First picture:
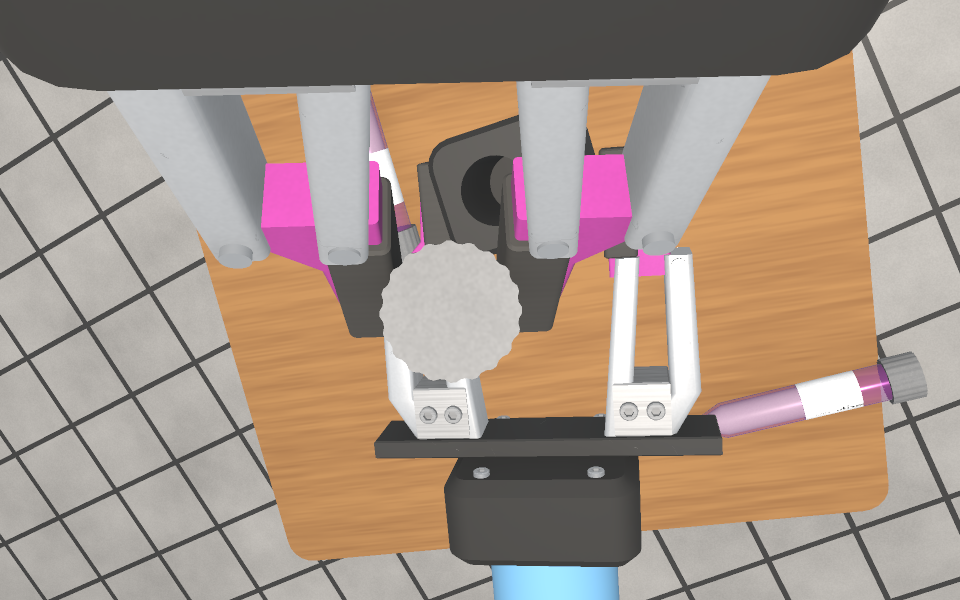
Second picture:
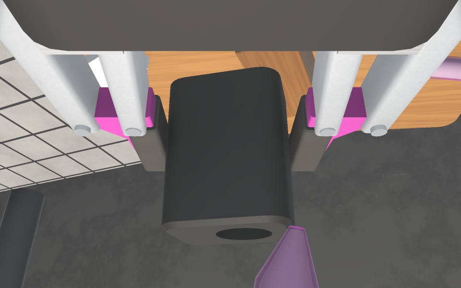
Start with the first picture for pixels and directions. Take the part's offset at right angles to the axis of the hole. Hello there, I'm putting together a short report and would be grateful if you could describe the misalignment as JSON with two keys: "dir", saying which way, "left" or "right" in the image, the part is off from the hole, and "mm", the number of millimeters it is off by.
{"dir": "left", "mm": 11.7}
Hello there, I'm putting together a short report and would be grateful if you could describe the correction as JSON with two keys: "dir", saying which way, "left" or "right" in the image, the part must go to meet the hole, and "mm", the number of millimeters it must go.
{"dir": "right", "mm": 11.7}
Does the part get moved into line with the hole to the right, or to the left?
right
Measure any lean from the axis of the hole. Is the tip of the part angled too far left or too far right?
Too far left
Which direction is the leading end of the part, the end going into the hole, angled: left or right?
left
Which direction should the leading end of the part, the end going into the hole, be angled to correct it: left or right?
right
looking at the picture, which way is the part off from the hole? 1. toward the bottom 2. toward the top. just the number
1
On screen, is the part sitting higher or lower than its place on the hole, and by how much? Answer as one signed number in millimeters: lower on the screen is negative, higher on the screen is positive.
-24.1 mm
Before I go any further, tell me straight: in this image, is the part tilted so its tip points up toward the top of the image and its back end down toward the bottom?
No
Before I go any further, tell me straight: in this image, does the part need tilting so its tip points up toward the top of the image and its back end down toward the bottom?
Yes
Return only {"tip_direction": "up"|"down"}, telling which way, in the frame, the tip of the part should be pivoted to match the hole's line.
{"tip_direction": "up"}
